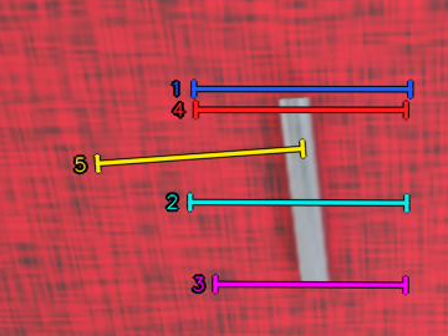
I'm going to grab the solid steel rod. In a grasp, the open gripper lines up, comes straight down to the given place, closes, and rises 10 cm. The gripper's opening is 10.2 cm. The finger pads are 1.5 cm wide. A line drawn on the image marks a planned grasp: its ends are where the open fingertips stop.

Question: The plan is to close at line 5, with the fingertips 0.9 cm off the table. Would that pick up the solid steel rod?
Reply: No.
